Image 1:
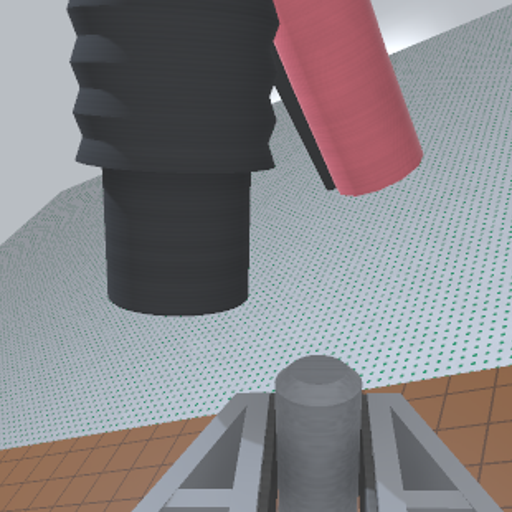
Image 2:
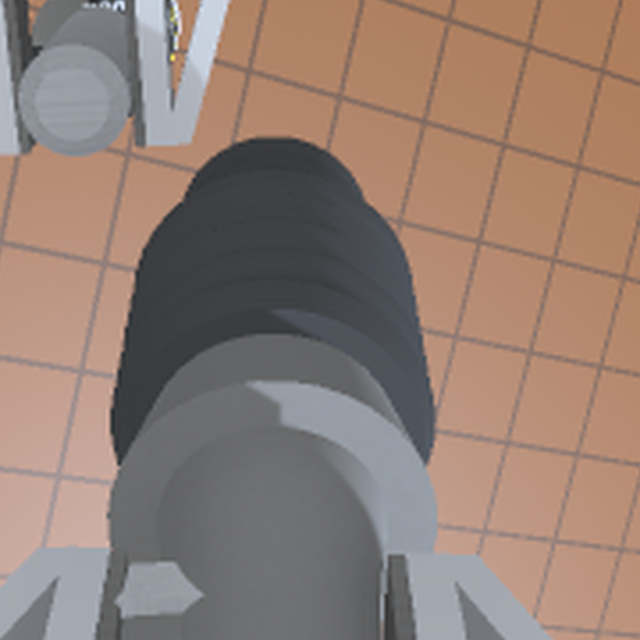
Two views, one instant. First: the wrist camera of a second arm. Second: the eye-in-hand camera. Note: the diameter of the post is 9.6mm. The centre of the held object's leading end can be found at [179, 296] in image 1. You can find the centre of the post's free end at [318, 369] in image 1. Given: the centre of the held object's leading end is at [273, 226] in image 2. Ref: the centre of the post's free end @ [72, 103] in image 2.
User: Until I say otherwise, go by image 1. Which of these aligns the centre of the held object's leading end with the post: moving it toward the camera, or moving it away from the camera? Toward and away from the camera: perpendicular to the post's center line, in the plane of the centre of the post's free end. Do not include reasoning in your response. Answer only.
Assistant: Toward

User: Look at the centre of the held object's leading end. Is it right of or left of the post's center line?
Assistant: Left

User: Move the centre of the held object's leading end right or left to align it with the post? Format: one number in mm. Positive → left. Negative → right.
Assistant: -15

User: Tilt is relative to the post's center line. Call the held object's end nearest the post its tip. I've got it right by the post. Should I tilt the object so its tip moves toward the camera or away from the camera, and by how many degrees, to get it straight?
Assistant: Tip away from the camera, 9°

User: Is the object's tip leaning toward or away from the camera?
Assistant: It's leaning toward the camera.

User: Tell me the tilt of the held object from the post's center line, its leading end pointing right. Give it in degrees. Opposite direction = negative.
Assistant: -4
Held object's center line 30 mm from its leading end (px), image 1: [175, 20]
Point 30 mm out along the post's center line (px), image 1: [319, 75]
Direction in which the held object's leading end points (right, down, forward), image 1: [-0.05, 0.94, 0.34]
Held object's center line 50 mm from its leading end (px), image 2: [272, 553]
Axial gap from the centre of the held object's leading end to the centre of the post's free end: 3 mm
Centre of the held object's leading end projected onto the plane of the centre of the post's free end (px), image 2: [272, 217]
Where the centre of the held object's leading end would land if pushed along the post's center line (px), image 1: [181, 323]

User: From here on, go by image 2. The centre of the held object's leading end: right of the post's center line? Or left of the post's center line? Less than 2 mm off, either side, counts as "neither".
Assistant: Right
